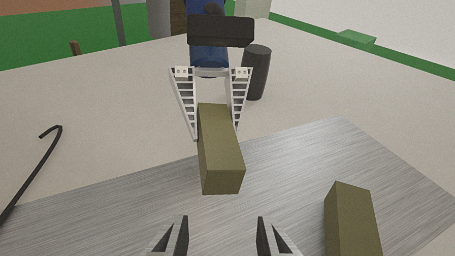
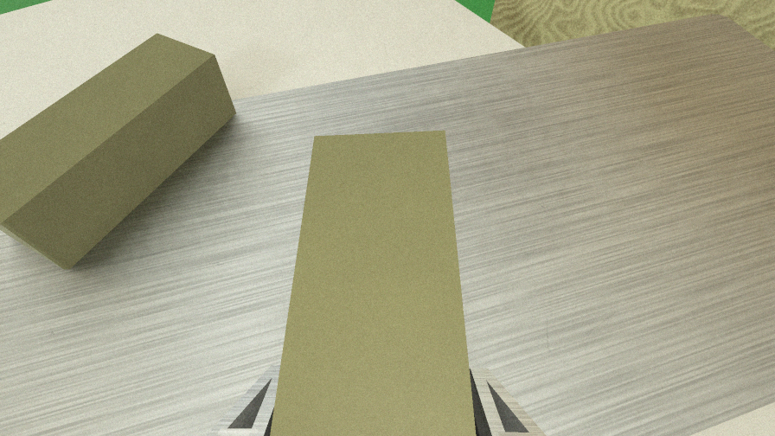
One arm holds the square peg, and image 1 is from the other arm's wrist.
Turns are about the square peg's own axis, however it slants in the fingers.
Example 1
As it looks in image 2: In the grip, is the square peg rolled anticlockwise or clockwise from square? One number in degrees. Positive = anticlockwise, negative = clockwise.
5
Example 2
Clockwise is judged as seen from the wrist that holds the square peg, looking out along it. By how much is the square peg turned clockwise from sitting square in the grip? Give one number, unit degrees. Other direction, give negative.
-5
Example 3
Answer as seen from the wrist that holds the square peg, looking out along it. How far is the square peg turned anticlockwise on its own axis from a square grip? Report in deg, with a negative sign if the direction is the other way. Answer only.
5
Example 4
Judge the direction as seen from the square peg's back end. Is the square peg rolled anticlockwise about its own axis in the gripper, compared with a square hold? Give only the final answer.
yes
